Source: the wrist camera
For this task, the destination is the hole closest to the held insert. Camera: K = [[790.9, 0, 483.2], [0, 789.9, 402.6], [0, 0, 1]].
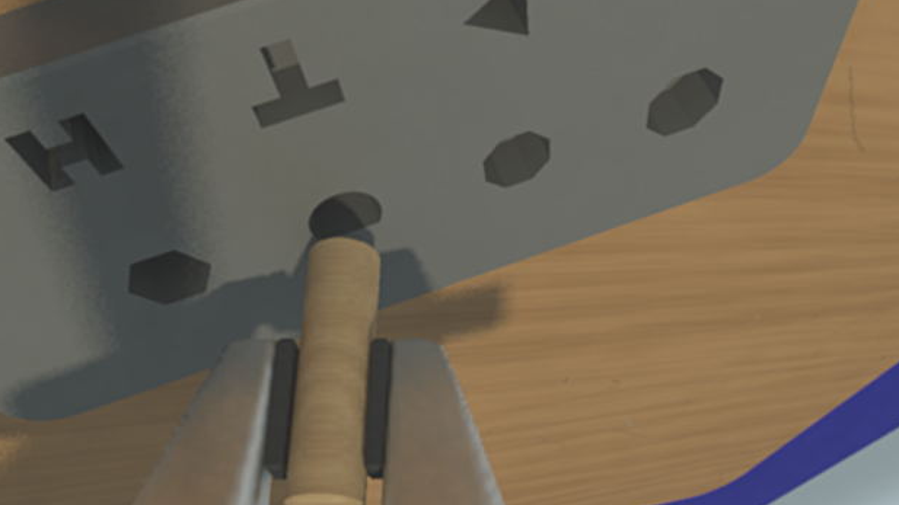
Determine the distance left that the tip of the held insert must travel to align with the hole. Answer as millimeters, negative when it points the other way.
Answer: -1.6
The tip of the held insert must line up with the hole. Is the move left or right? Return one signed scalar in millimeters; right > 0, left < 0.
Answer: 1.6
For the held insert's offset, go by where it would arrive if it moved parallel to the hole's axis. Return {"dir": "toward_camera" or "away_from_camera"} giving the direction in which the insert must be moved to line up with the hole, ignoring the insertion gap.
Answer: {"dir": "toward_camera"}
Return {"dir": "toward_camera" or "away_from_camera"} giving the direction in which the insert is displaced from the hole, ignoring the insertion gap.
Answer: {"dir": "away_from_camera"}
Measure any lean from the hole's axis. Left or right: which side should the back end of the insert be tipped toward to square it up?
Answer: Right
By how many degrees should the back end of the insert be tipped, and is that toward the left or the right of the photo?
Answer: 19°, toward the right.
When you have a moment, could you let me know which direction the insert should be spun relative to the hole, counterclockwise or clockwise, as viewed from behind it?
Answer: Counterclockwise
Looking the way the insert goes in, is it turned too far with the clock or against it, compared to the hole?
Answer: With it
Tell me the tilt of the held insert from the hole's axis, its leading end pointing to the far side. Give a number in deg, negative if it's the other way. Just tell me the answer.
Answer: -2
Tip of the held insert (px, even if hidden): [345, 254]
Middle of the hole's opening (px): [345, 218]
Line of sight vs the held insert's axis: 57°
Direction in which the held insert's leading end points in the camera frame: [0.00, -0.92, 0.39]
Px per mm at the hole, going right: 7.4
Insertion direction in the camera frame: [-0.33, -0.85, 0.41]
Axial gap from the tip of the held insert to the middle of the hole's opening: 2.8 mm
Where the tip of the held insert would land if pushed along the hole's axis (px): [340, 238]
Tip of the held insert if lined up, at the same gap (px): [351, 234]
